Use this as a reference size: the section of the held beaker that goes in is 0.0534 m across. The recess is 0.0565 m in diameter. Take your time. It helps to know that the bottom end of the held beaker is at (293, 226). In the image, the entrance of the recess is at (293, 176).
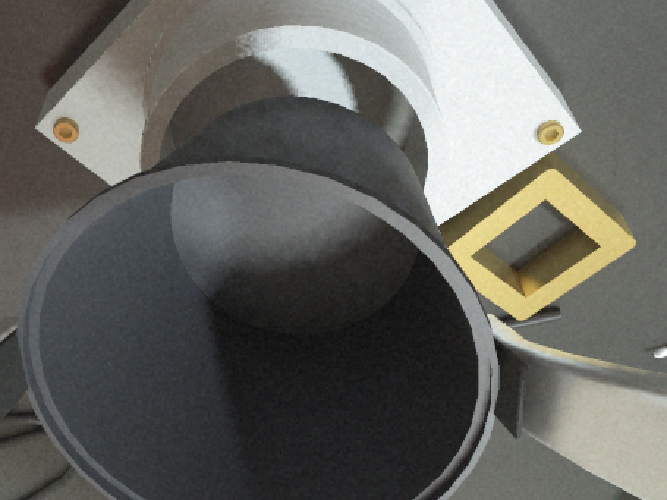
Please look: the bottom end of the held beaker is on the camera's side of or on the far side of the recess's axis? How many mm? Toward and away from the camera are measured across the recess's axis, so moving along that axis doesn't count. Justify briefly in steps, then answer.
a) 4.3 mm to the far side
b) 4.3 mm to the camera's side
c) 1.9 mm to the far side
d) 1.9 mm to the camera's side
Leading end at (293, 226), recess at (293, 176)
Gap along the axis ≈ 11.5 mm
Pushed straight in, it lands at (292, 193)
Its miss has a component of 16.9 px away from the camera
Scale that way ≈ 3.9 px/mm
Offset = 16.9 / 3.9 = 4.3 mm
Final answer: a
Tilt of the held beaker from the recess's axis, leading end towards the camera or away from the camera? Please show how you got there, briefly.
Leading end at (293, 226)
50 mm back along its center line: (255, 370)
If it were straight, that would be at (301, 422)
The difference has a component of 45.2 px towards the camera
At about 4.07 px/mm, that's 45.2 / 4.07 = 11.1 mm
Its tail end leans asin(11.1 / 50) = 13° that way, so its leading end points away from the camera
Final answer: away
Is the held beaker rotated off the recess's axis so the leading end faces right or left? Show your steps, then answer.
Leading end at (293, 226)
50 mm back along its center line: (255, 370)
If it were straight, that would be at (301, 422)
The difference has a component of 42.5 px left
At about 6.42 px/mm, that's 42.5 / 6.42 = 6.6 mm
Its tail end leans asin(6.6 / 50) = 8° that way, so its leading end points right
Final answer: right
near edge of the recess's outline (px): (288, 48)
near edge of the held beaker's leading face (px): (293, 96)
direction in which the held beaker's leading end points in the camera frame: [0.14, -0.55, 0.82]
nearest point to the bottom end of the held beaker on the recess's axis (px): (294, 209)
